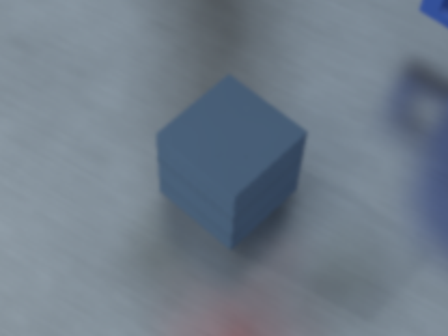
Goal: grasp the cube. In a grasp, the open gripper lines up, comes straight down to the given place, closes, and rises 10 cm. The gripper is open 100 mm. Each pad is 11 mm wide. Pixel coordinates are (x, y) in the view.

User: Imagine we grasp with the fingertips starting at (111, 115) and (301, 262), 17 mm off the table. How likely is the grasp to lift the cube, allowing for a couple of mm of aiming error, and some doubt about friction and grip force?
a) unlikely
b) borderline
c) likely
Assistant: c
